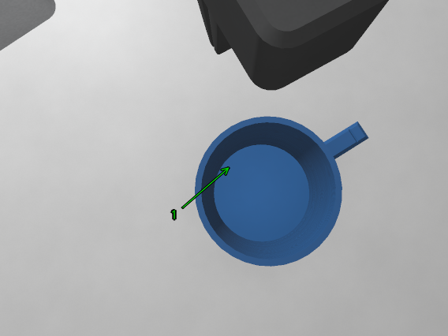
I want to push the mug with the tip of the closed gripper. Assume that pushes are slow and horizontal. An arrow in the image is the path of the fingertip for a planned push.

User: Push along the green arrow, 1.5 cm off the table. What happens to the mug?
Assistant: It slides, and turns clockwise by about 15° (seen from above).
